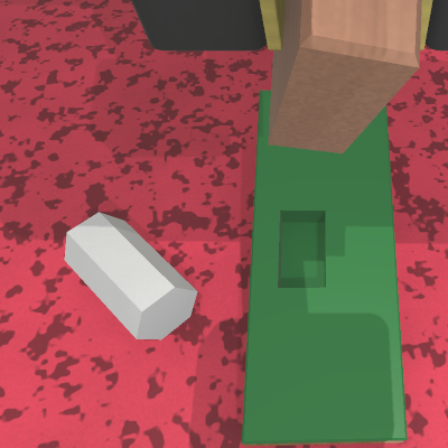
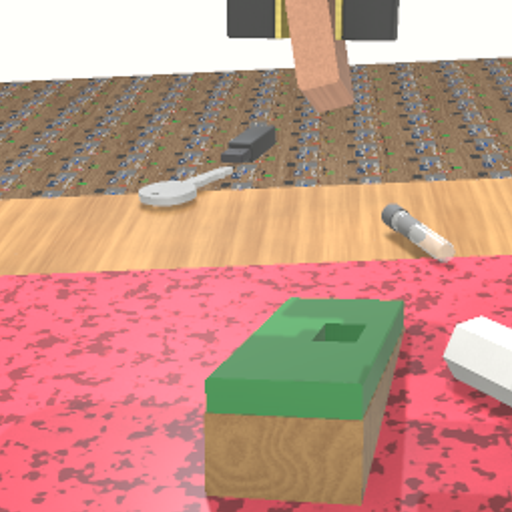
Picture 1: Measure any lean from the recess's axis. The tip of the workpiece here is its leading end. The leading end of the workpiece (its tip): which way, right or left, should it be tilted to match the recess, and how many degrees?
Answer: Right, 10°
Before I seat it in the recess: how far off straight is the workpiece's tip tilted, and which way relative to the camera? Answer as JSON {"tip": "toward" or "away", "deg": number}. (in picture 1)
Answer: {"tip": "away", "deg": 19}
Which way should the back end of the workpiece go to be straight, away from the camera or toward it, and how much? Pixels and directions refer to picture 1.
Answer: Away from the camera, 19 degrees.
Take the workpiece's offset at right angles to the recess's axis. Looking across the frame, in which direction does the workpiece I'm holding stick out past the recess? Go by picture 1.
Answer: To the right.
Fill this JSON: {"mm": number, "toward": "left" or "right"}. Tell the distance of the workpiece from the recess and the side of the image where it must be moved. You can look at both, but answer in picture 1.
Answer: {"mm": 4, "toward": "left"}
